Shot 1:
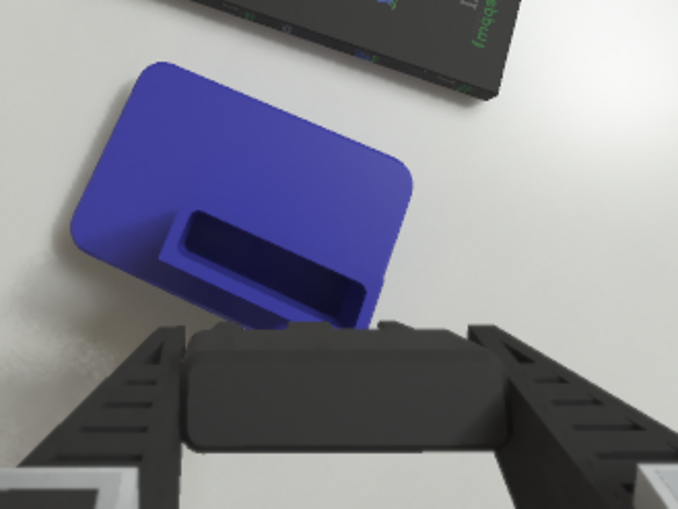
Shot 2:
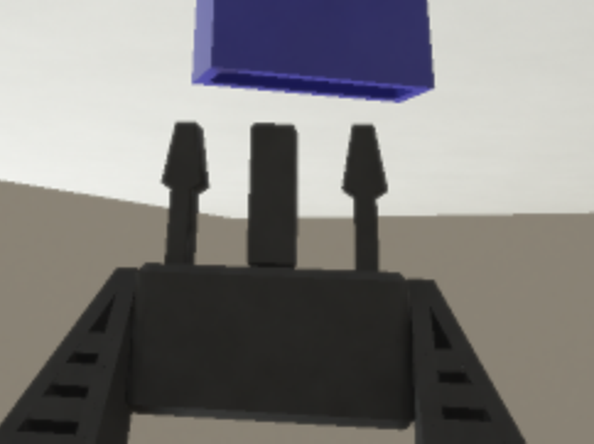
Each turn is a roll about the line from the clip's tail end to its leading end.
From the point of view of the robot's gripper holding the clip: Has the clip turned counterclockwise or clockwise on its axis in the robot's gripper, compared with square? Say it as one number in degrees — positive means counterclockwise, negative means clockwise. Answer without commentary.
0
